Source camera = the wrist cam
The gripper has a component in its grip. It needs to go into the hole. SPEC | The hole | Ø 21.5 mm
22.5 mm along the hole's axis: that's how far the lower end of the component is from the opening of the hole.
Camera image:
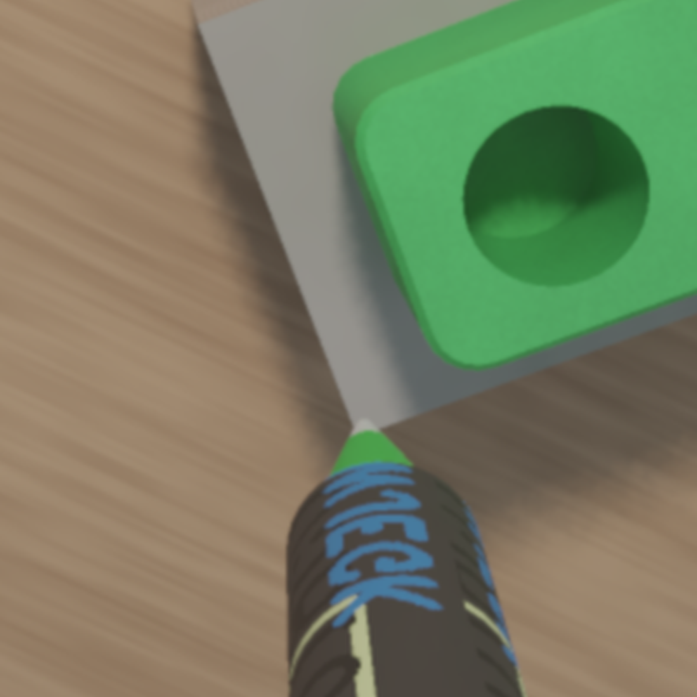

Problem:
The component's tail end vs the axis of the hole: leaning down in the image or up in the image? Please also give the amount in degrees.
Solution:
up, 0.6 degrees
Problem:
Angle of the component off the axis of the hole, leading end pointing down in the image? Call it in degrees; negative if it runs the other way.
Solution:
0.6
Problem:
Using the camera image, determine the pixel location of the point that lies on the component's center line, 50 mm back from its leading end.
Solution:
(393, 617)
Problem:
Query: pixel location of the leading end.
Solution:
(364, 426)
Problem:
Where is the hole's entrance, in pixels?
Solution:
(555, 196)
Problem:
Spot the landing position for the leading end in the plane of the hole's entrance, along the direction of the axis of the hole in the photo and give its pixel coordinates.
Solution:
(341, 365)
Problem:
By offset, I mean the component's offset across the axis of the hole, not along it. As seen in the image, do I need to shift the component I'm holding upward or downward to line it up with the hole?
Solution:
upward
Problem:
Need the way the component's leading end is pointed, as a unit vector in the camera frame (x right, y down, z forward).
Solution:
[0.11, -0.19, 0.98]
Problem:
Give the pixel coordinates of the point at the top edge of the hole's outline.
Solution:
(560, 105)
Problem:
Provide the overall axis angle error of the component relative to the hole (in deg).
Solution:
4.1 degrees
